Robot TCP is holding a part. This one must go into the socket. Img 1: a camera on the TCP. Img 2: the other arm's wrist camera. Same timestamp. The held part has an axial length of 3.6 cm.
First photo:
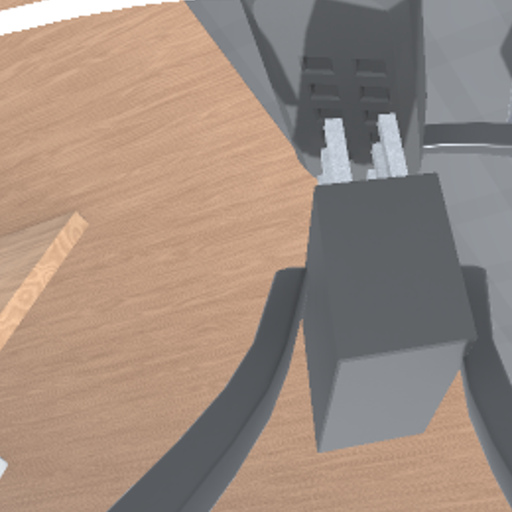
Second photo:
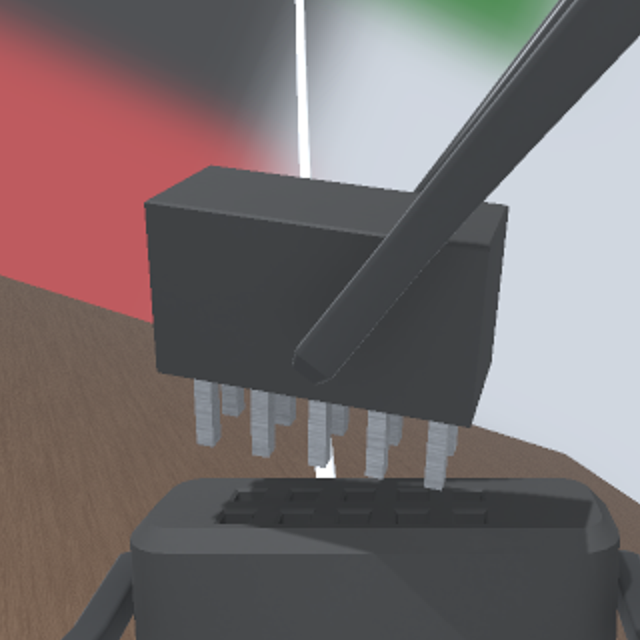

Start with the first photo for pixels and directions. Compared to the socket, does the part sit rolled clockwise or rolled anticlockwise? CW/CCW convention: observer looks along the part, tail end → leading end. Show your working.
Across its leading end, its midline runs from (318, 178) to (381, 172)
Matched to the socket, that would run from (318, 181) to (381, 169)
So it's rolled about 11° clockwise
Answer: clockwise
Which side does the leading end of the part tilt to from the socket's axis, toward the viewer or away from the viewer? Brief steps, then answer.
If it were straight, the part would be seen about 67° from end-on
It's seen about 61° from end-on
Its tail end leans 67 - 61 = 6° toward the viewer, so its leading end points away from the viewer
Answer: away
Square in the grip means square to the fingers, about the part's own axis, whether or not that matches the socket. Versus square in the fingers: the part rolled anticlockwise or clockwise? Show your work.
Across its leading end, its midline runs from (318, 178) to (381, 172)
Square in the fingers, that would run from (318, 181) to (381, 169)
So it's rolled about 10° clockwise
Answer: clockwise
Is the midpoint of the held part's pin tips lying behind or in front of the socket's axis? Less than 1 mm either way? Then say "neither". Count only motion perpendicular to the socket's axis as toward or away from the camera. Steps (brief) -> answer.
The first photo: leading end at (349, 175), socket at (353, 117)
The second photo: leading end at (328, 445), socket at (355, 505)
Let g be the gap along the axis, d the offset away from the first photo's camera, and s the offset to the right in the first photo
s ≈ 0.7 mm
In the first photo it looks 9.4 mm out along the axis: 0.89 g + 0.45 d = 9.4
In the second photo it looks -3.6 mm across the axis (right is positive): -0.97 d - 0.26 s = -3.6
Solving: g = 8.8 mm, d = 3.5 mm
Answer: behind
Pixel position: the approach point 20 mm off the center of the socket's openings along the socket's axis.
(337, 234)
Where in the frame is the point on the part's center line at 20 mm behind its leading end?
(369, 293)
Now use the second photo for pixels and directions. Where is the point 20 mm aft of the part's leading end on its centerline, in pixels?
(331, 316)
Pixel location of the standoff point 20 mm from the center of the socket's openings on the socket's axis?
(353, 366)
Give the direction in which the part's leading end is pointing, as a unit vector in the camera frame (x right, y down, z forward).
[-0.07, 0.91, 0.41]
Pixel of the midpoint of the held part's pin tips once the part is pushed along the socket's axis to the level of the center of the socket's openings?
(330, 505)
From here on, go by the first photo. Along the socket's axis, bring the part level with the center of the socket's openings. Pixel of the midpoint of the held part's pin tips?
(356, 127)
